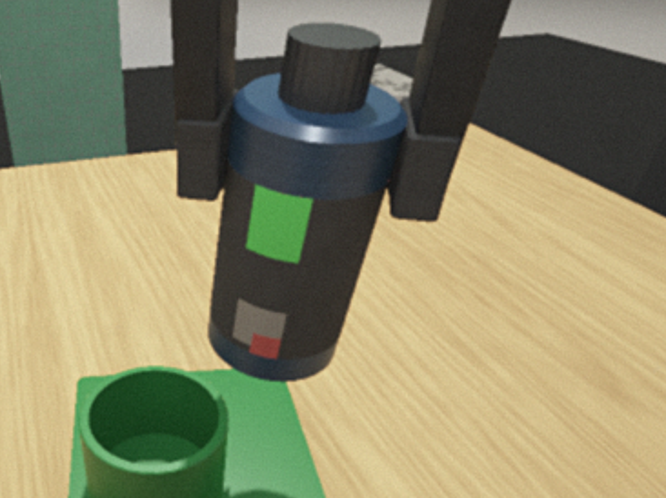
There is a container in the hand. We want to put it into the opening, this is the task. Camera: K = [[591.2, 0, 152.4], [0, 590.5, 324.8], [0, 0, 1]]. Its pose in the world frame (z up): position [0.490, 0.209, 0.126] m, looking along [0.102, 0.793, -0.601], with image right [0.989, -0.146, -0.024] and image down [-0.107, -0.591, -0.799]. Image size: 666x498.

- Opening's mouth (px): (153, 413)
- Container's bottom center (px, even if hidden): (269, 341)
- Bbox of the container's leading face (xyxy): [213, 306, 326, 381]
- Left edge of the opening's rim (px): (89, 409)
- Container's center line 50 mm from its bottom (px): (303, 178)
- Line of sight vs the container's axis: 49 deg
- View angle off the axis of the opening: 45 deg
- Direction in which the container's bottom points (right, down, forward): [-0.02, 0.75, 0.66]
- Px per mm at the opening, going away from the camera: 2.4
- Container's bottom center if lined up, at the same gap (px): (151, 356)
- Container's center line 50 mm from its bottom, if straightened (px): (290, 171)
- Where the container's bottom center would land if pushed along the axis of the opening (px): (262, 398)
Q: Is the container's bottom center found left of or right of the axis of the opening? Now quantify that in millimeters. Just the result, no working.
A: Right, 32.4 mm
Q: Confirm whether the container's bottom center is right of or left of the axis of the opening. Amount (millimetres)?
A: Right, 32.4 mm
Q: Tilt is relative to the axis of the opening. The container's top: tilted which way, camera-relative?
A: Toward the camera.
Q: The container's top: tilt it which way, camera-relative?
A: Away from the camera.
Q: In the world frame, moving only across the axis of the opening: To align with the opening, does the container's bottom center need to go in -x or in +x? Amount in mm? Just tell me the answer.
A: -x, 33.6 mm
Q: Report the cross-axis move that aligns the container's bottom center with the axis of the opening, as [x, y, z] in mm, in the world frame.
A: [-33.6, -0.6, 0.0]
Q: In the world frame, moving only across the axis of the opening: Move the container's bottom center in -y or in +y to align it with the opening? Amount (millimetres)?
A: -y, 0.6 mm
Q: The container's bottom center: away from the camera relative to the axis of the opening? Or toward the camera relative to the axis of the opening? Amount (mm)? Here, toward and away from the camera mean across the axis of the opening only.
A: Away, 9.0 mm
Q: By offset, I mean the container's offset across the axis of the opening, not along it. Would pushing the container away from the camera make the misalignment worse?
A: Yes
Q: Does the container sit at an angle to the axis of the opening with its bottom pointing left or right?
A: Left
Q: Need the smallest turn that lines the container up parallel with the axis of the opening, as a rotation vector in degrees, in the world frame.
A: [-5, -2, 0]
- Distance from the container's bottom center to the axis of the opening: 33.6 mm
